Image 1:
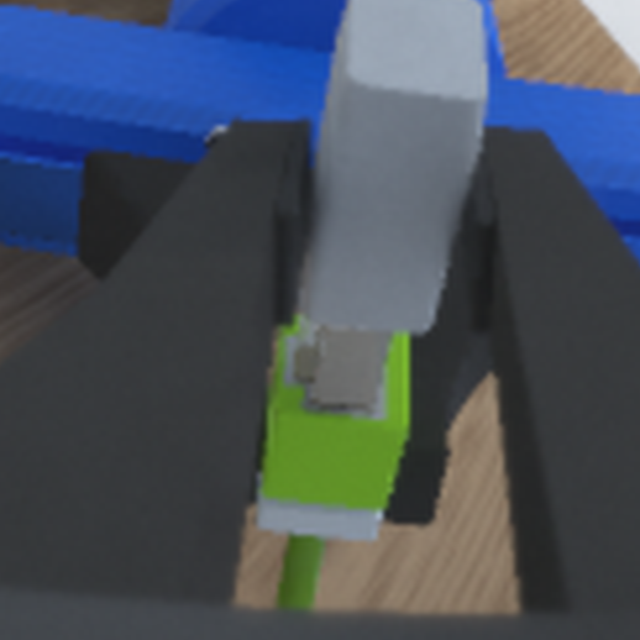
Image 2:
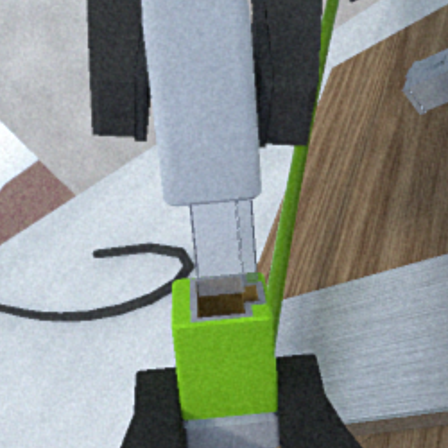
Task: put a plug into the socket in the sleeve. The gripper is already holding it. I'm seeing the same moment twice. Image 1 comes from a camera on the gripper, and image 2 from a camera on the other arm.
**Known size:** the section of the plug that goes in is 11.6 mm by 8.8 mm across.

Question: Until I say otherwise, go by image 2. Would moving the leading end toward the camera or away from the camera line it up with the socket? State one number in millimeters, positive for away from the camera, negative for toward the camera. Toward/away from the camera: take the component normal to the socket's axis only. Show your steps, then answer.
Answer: Image 2: leading end at (220, 277), socket at (219, 296)
Image 1: leading end at (344, 366), socket at (345, 367)
Let g be the gap along the axis, d the offset away from image 2's camera, and s the offset to the right in image 2
s ≈ 0.3 mm
In image 2 it looks 2.8 mm out along the axis: 0.89 g + 0.46 d = 2.8
In image 1 it looks 0.1 mm out along the axis: 0.67 g - 0.74 d - 0.1 s = 0.1
Solving: g = 2.2 mm, d = 1.8 mm
Answer: -1.8
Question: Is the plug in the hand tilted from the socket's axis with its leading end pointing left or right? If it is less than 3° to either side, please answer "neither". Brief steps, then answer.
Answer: Leading end at (220, 277)
30 mm back along its center line: (201, 79)
If it were straight, that would be at (201, 79)
The difference has a component of 0.0 px left
At about 7.37 px/mm, that's 0.0 / 7.37 = 0.0 mm
Its rear end leans asin(0.0 / 30) = 0° that way
Answer: neither
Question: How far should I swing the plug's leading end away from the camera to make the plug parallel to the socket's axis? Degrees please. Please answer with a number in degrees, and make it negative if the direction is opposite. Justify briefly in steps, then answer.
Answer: Leading end at (220, 277)
30 mm back along its center line: (201, 79)
If it were straight, that would be at (201, 79)
The difference has a component of 0.0 px away from the camera
At about 1.51 px/mm, that's 0.0 / 1.51 = 0.0 mm
Its rear end leans asin(0.0 / 30) = 0° that way
Answer: 0
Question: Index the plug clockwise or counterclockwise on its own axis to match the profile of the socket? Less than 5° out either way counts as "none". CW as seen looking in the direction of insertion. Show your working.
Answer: Across its leading end, its midline runs from (190, 280) to (249, 274)
Matched to the socket, that would run from (190, 280) to (249, 274)
So it's rolled about 0°
Answer: none
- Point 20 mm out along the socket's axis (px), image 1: (373, 239)
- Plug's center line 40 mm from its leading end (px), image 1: (408, 80)
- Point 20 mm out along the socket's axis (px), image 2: (207, 169)
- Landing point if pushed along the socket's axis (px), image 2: (221, 290)
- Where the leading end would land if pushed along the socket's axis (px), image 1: (341, 379)
